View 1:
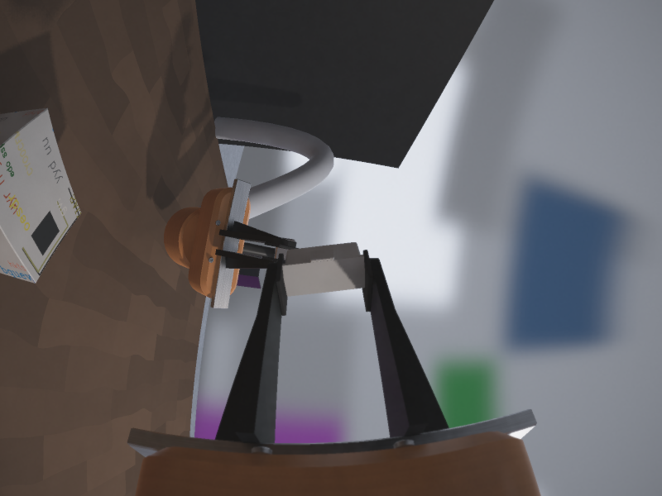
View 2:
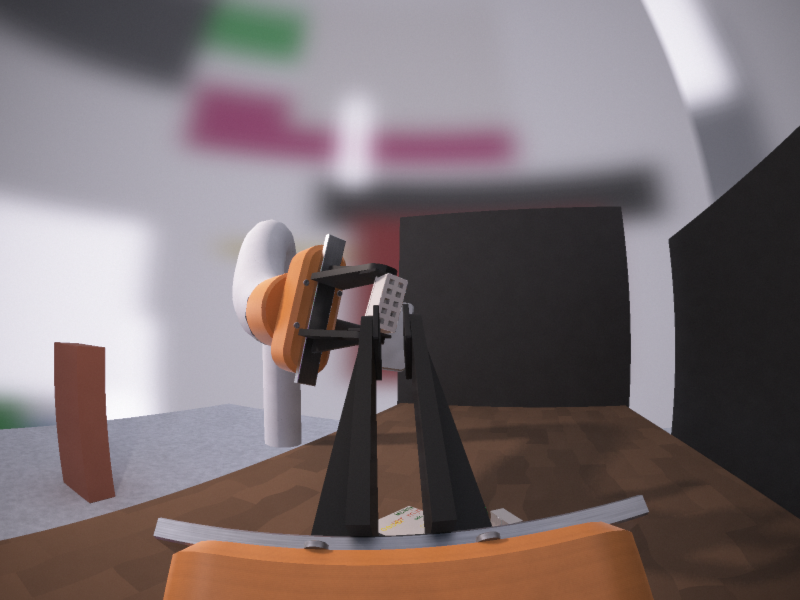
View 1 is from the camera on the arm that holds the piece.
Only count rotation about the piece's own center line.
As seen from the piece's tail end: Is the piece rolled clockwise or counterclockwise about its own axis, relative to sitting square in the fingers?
counterclockwise
